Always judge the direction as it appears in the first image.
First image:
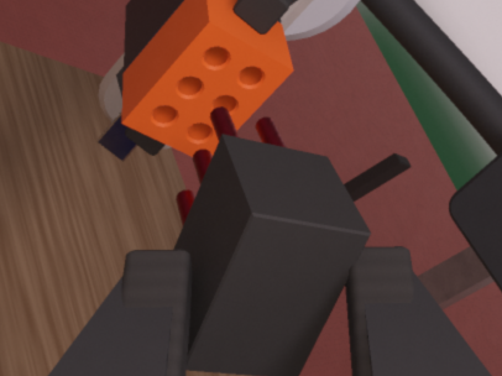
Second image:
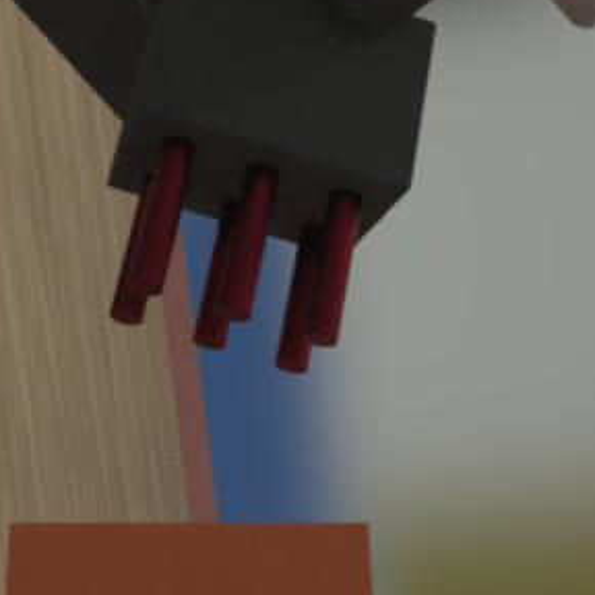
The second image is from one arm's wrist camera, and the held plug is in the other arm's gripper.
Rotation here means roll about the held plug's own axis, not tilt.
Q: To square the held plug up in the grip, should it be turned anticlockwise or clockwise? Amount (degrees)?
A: Anticlockwise, 23°
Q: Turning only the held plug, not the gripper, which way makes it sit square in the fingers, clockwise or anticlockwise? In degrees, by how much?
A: Anticlockwise, 23°
